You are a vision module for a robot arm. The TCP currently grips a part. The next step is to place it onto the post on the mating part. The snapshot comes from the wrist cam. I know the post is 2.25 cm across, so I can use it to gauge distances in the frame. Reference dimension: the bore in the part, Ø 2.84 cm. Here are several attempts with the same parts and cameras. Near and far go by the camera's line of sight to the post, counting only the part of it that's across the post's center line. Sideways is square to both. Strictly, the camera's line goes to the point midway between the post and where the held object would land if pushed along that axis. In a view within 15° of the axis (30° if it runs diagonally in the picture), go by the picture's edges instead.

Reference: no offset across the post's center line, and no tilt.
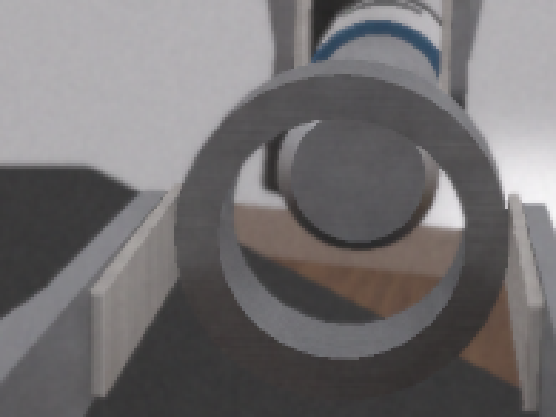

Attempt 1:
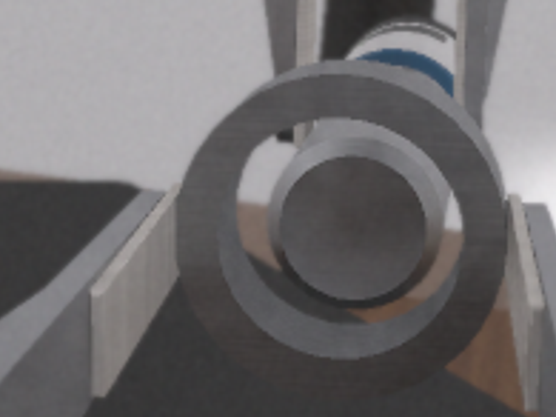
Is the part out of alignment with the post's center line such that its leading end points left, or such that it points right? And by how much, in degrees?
0°
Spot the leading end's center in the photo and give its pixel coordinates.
x=350, y=213
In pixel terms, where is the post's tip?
x=352, y=228

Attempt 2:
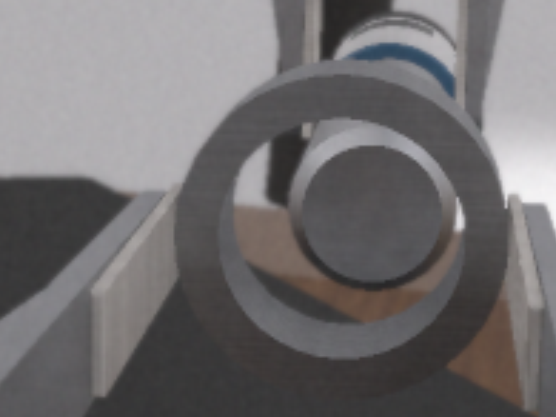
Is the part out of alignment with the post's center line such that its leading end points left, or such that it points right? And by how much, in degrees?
0°
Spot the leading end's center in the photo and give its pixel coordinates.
x=348, y=213
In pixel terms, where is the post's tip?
x=371, y=213

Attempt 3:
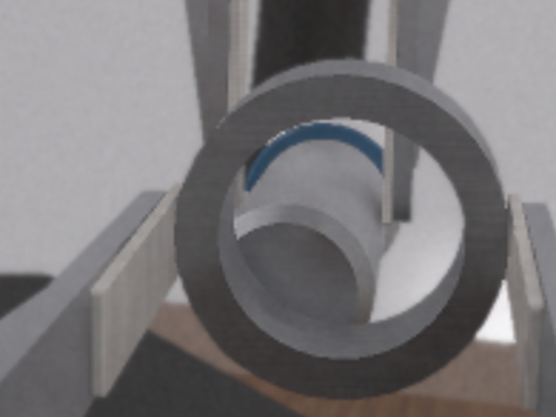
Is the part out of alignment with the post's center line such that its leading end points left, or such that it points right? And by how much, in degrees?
0°
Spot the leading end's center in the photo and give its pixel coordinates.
x=348, y=213
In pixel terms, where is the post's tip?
x=284, y=296

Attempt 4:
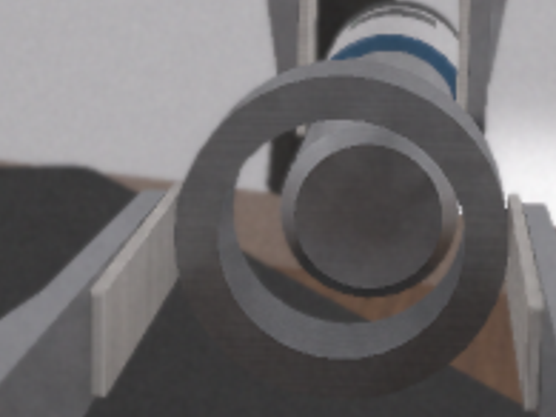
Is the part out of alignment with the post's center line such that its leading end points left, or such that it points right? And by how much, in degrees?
0°
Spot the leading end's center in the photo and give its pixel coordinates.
x=348, y=213
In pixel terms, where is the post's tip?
x=368, y=216
